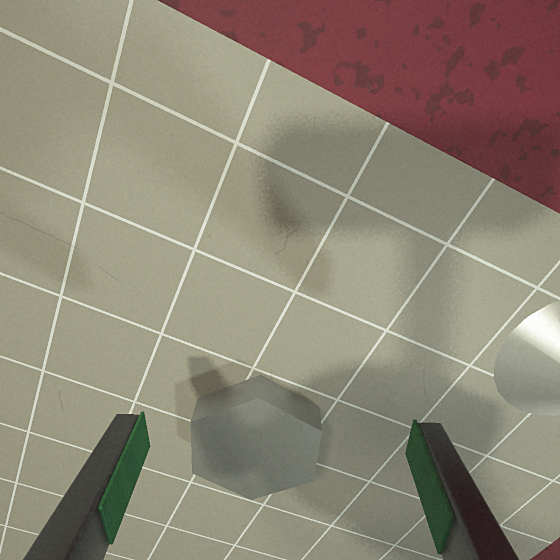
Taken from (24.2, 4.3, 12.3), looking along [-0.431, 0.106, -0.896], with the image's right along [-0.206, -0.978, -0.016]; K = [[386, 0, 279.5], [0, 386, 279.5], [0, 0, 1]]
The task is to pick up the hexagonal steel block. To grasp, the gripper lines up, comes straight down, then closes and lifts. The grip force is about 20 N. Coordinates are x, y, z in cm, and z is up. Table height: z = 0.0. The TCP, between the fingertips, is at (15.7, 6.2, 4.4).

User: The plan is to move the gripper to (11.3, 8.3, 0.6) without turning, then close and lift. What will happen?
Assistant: It's held firmly, and lifts cleanly.
